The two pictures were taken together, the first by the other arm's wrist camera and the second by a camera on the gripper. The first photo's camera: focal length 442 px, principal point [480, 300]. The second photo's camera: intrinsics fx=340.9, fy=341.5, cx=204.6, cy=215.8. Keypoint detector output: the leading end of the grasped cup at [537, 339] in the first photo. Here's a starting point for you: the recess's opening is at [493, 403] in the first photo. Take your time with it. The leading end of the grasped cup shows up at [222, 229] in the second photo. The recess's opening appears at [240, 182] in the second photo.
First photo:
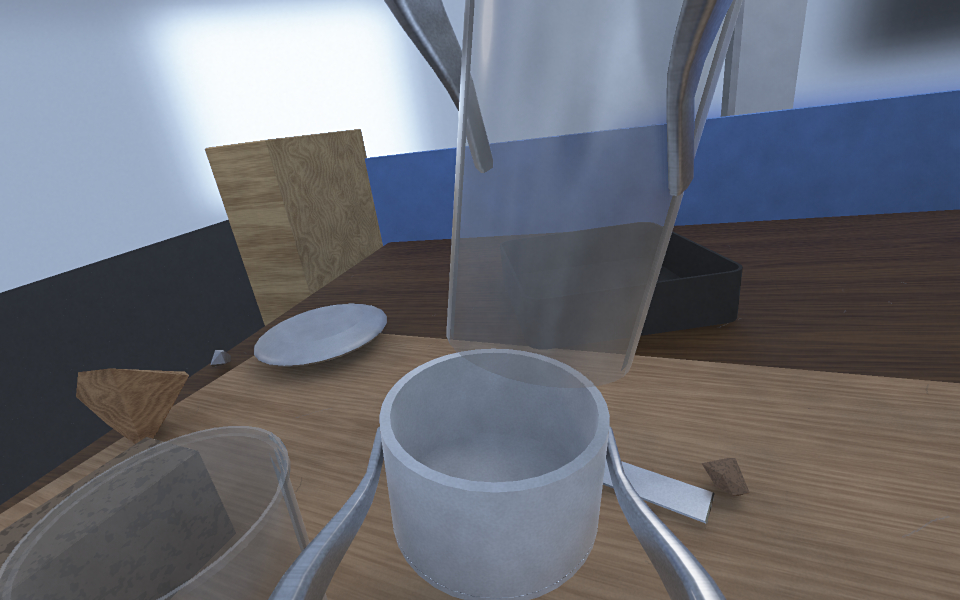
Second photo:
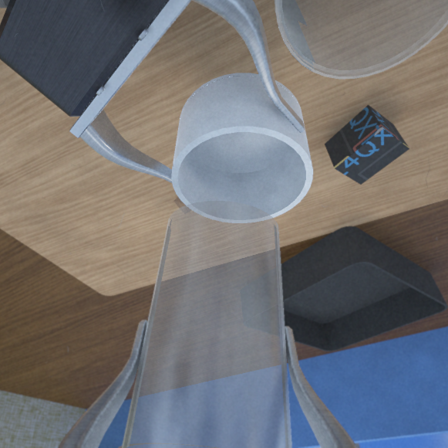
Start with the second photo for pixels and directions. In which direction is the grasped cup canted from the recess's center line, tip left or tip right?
Right
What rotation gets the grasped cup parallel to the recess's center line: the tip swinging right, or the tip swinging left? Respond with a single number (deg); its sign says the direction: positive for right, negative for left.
-2.8
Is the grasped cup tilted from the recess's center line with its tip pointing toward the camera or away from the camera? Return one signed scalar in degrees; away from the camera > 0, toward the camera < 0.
-8.2
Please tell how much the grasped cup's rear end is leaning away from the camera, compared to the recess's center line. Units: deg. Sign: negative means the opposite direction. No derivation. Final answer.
8.2
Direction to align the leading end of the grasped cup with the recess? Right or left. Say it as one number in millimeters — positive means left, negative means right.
-8.8
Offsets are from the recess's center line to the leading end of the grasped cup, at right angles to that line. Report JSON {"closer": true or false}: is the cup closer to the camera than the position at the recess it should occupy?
{"closer": false}
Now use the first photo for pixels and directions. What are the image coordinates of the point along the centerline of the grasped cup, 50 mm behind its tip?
[568, 161]
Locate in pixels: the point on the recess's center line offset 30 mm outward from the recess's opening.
[492, 316]
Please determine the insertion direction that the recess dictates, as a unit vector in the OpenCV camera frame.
[0.02, 0.92, 0.39]
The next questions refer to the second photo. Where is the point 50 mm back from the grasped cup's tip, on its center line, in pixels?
[215, 336]
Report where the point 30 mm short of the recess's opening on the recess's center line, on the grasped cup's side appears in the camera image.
[241, 232]
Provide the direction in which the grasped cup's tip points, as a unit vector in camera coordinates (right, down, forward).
[0.09, -0.87, 0.48]
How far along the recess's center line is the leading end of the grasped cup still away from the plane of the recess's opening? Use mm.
21.8 mm
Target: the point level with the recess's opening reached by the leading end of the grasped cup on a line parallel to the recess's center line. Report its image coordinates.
[223, 195]
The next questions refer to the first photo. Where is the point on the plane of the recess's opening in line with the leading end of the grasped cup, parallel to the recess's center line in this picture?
[535, 402]
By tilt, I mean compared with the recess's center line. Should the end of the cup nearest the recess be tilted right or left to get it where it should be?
right
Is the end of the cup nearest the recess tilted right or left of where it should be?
left
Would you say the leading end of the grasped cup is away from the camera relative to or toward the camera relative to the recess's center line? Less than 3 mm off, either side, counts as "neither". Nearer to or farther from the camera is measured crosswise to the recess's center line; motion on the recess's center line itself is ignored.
neither
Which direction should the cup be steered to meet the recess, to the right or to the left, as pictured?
It should be steered to the left.
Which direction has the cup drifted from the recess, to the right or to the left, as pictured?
It has drifted to the right.
